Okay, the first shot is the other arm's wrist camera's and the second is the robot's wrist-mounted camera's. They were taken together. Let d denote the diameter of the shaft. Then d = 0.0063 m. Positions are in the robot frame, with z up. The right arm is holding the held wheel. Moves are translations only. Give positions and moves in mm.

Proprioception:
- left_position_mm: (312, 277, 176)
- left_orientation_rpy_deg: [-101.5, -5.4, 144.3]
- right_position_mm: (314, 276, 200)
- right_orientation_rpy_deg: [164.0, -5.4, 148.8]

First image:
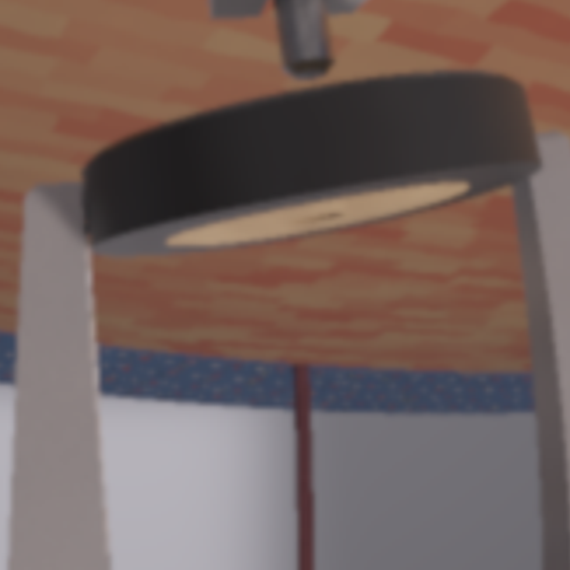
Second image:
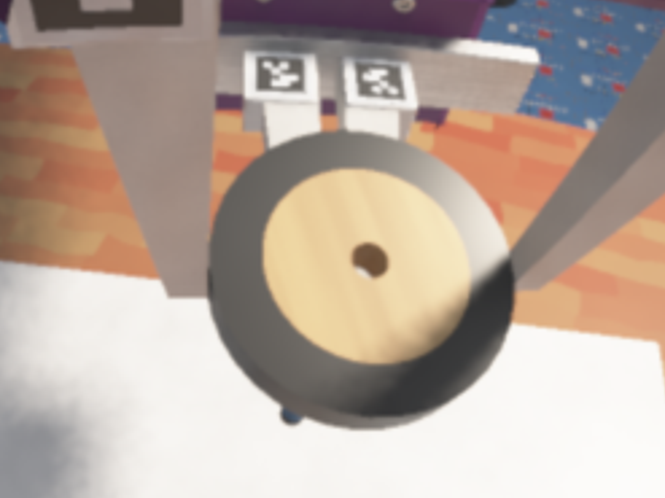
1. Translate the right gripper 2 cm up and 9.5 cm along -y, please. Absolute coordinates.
(314, 181, 220)
